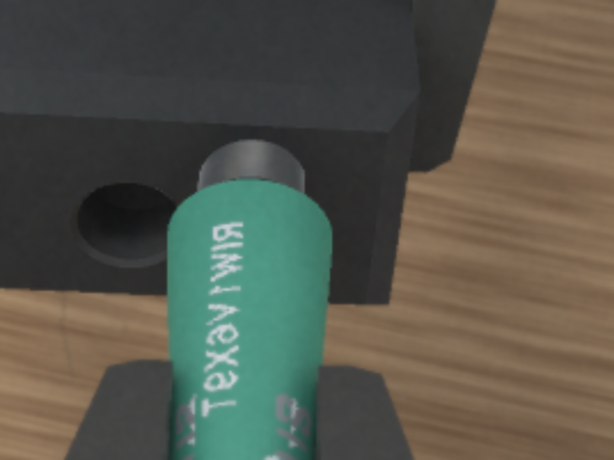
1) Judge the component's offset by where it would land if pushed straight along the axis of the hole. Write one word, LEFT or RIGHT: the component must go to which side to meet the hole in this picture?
LEFT
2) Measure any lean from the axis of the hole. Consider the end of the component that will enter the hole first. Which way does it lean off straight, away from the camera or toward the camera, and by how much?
Toward the camera, 3.1°
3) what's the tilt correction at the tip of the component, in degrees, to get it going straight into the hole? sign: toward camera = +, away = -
-3.1°
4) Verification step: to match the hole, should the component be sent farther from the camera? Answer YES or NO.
YES
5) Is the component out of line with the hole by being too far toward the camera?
Yes
